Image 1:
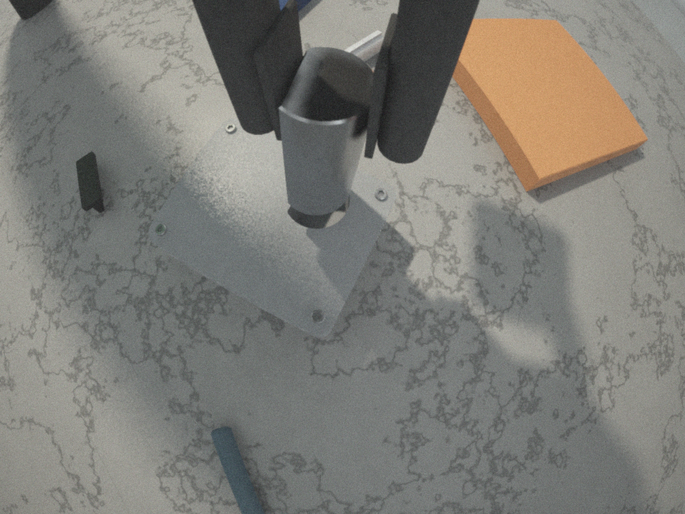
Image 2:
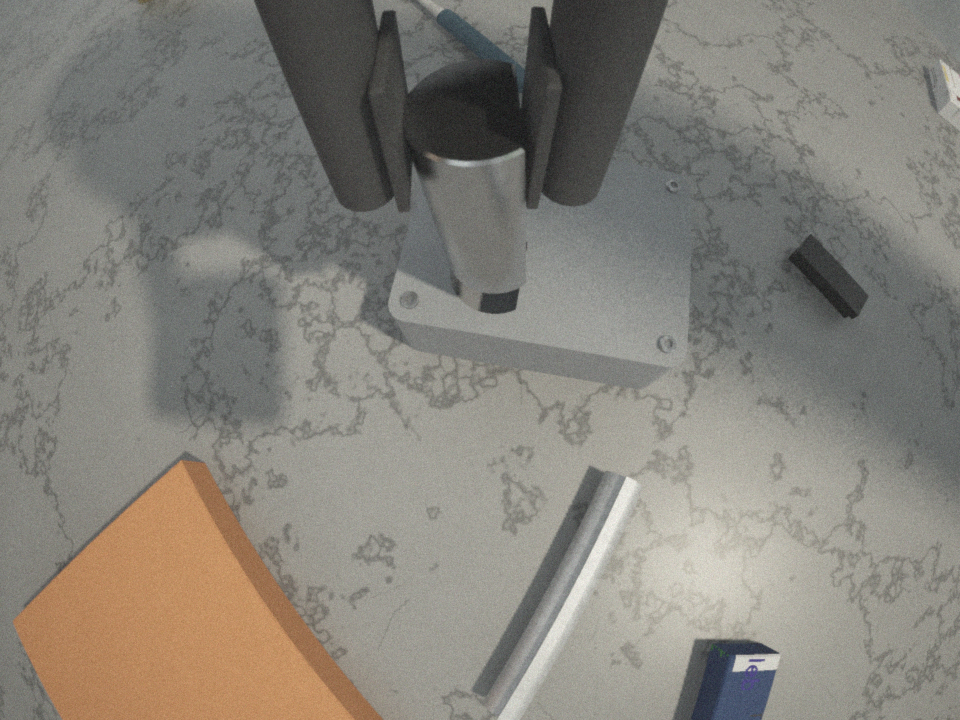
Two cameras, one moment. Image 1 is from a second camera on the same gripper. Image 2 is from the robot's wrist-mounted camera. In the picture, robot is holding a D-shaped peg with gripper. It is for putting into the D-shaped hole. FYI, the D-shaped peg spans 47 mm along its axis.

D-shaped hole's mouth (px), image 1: (316, 197)
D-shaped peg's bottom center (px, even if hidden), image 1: (316, 183)
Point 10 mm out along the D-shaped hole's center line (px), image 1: (316, 184)
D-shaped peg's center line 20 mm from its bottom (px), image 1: (318, 149)
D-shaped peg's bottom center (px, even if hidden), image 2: (495, 249)
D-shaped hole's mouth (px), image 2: (495, 270)
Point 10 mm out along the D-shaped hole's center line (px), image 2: (495, 252)
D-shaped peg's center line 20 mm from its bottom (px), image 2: (489, 201)
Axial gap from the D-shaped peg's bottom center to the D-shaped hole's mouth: 11.3 mm
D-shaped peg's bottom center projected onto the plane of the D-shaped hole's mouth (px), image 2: (495, 269)
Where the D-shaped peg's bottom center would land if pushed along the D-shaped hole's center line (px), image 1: (316, 198)
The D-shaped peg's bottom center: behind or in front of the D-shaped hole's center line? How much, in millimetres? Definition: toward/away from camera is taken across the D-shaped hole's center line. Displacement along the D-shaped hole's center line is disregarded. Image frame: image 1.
In front, 0.2 mm
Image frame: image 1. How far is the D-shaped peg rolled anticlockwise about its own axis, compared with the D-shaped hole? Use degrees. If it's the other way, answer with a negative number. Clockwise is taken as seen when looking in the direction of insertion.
12
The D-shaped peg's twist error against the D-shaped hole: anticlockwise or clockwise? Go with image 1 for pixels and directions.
The twist error is anticlockwise.
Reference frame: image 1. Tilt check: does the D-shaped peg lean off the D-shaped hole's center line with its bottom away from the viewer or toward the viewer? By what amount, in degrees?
Away, 1 deg
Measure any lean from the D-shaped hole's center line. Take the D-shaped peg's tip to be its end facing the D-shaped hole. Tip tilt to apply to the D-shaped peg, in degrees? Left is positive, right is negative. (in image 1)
-3°
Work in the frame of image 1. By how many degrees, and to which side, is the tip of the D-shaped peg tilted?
3° to the left
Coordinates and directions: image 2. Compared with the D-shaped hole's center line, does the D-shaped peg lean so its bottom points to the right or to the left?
Right
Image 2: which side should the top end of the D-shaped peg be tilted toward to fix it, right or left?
right
